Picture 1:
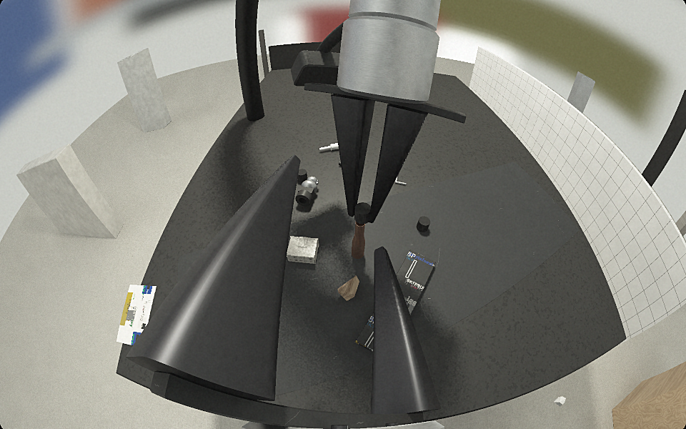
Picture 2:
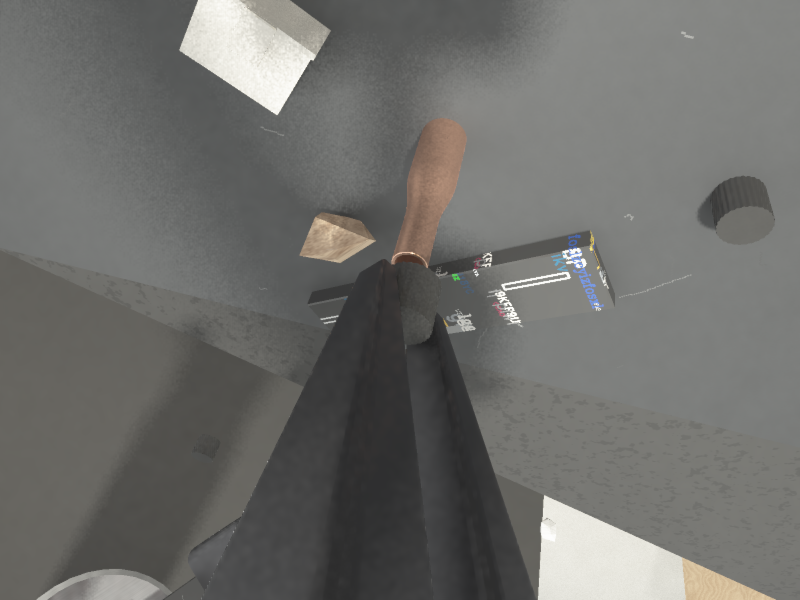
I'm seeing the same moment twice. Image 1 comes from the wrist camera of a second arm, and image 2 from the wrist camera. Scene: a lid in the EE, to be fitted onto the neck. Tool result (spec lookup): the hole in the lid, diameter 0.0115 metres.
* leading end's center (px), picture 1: (362, 218)
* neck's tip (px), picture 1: (360, 222)
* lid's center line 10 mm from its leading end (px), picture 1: (362, 211)
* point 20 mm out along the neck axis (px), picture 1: (361, 209)
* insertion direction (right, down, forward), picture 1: [0.00, 0.66, 0.75]
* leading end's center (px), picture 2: (412, 282)
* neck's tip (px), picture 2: (409, 265)
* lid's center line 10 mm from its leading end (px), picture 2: (404, 311)
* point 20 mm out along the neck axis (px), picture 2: (393, 322)
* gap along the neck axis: 6 mm
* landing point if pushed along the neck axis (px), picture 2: (416, 266)
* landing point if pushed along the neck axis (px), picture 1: (361, 221)
